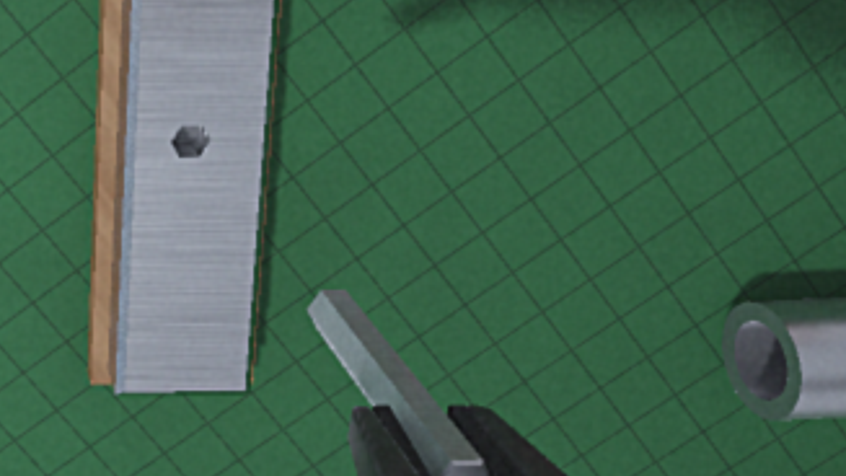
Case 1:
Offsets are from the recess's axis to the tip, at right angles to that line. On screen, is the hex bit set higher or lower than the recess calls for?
higher
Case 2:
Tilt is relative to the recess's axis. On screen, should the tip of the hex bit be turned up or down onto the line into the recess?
down
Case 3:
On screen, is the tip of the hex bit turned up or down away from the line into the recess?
up
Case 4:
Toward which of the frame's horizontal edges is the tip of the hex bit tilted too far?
Toward the top edge
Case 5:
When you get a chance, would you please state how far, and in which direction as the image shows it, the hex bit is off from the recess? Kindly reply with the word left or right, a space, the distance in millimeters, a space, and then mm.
right 2.1 mm
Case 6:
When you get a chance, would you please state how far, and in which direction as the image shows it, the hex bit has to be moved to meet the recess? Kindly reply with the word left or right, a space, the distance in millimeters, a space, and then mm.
left 2.1 mm
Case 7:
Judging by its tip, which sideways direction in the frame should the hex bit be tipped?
Right
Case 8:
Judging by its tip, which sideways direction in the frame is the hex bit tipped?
Left
